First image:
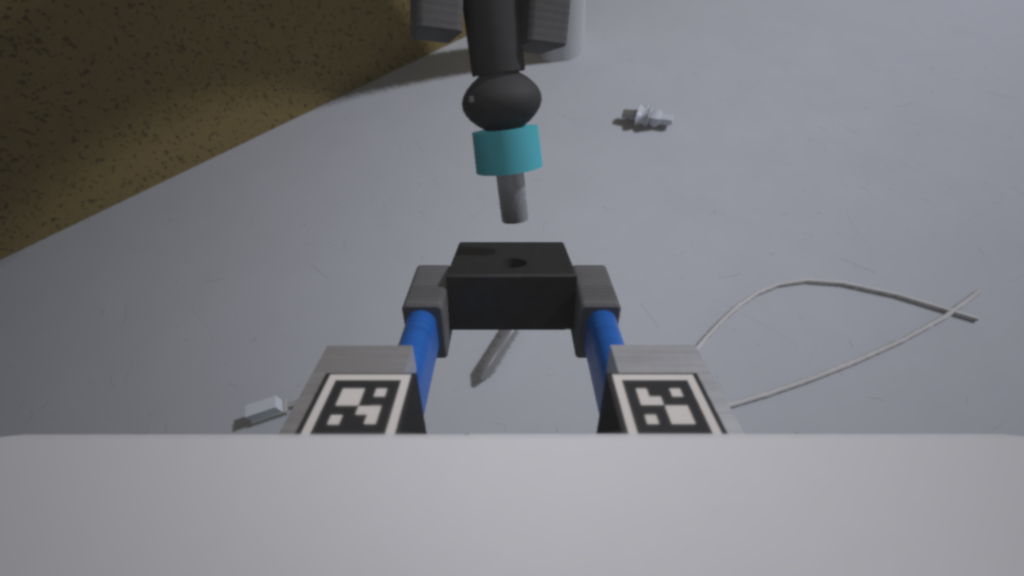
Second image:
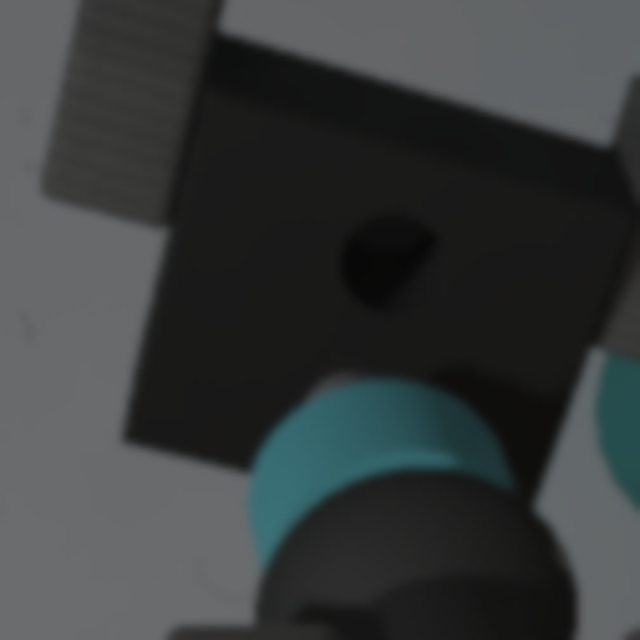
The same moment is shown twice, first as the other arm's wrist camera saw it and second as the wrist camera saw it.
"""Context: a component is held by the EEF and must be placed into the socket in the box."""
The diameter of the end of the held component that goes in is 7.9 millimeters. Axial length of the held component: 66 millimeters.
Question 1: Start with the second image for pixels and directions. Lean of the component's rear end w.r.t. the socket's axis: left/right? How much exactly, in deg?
6.8° right
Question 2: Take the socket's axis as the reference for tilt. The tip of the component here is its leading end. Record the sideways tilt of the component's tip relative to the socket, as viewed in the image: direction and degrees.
Left, 6.8°
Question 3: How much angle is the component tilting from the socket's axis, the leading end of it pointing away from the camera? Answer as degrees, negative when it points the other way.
-0.2
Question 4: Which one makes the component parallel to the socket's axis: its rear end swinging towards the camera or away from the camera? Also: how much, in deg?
0.2° towards
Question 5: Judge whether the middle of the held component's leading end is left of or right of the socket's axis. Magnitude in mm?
3.7 mm left
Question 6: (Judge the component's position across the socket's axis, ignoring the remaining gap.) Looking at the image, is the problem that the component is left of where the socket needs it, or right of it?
It's left of it.
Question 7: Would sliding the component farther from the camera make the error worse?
Yes
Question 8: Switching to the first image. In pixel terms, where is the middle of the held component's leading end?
(515, 220)
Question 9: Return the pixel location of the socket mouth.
(512, 262)
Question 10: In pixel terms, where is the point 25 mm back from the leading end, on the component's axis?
(505, 130)
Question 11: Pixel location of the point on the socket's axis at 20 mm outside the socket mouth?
(512, 191)
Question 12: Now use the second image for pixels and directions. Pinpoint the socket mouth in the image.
(393, 265)
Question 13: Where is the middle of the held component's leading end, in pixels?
(352, 417)
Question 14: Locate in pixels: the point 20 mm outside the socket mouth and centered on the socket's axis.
(401, 365)
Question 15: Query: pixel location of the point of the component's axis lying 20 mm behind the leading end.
(390, 536)
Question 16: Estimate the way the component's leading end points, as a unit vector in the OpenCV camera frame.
[-0.20, -0.54, 0.82]
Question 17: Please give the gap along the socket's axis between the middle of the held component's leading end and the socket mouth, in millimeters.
10.1
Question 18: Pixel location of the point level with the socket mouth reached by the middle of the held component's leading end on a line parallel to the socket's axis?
(351, 365)
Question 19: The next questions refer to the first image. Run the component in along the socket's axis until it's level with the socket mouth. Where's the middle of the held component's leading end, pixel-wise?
(515, 252)
